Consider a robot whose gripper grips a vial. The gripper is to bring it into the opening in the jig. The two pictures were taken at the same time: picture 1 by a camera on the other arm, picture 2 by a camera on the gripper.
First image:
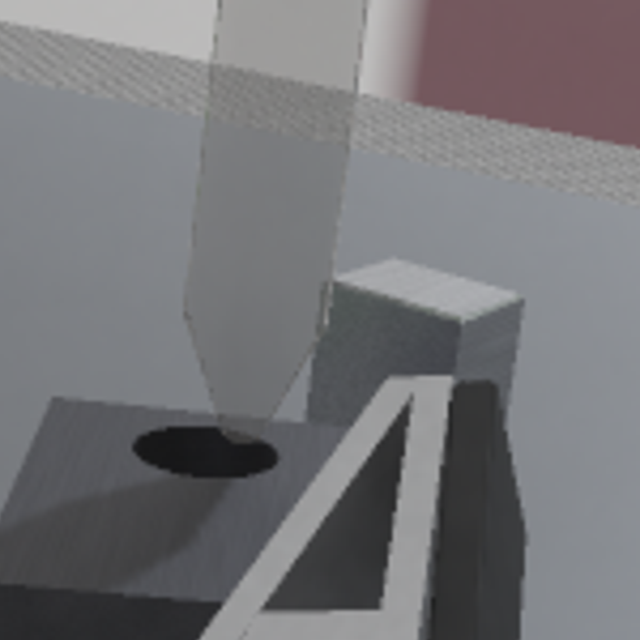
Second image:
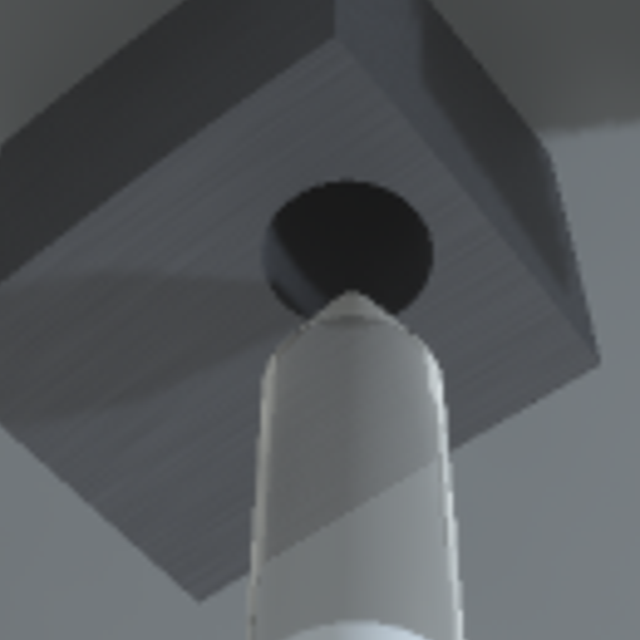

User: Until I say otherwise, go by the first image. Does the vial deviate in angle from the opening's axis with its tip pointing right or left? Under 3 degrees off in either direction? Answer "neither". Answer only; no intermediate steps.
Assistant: neither
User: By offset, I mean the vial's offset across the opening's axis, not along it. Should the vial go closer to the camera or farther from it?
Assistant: Farther
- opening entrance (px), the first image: [206, 451]
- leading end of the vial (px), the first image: [241, 436]
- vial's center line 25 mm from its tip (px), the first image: [265, 236]
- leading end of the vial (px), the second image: [352, 310]
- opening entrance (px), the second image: [347, 256]
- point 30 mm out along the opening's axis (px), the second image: [347, 422]
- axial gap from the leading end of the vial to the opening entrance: 3.2 mm
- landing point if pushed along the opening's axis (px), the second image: [352, 294]
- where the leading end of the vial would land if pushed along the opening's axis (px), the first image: [238, 461]
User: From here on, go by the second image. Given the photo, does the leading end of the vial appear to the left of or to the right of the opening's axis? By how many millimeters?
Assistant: right, 0.5 mm
